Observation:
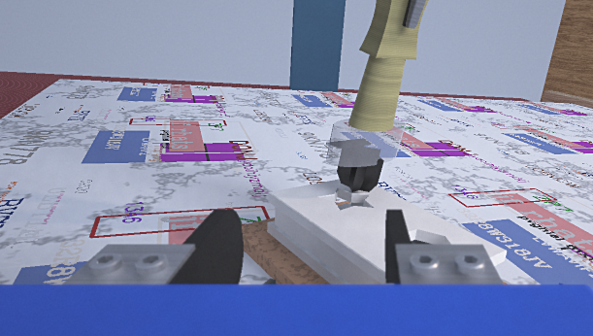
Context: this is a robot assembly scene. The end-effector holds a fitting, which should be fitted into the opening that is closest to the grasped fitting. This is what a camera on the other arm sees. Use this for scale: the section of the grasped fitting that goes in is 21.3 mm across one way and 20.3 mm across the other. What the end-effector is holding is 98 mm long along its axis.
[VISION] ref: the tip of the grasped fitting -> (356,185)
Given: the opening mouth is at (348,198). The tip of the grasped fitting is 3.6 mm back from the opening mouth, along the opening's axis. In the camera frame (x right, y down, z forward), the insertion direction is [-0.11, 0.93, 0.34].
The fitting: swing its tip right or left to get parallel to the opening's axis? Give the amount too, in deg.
Right, 7°

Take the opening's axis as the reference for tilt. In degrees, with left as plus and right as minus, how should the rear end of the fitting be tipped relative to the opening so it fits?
+7°

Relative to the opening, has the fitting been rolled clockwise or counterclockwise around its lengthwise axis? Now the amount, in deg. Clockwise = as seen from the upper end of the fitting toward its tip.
0°

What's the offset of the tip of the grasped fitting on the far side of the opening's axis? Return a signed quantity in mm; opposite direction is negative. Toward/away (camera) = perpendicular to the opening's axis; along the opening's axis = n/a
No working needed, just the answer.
9.5

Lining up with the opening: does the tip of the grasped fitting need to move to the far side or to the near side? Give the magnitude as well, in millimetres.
Near side, 9.5 mm

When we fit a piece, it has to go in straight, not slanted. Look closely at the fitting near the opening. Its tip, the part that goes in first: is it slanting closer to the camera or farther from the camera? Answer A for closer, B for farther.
B

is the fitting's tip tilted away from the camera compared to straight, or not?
yes

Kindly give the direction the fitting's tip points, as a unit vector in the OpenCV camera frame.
[-0.22, 0.87, 0.45]

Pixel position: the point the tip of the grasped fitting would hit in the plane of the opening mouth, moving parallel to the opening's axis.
(355,192)
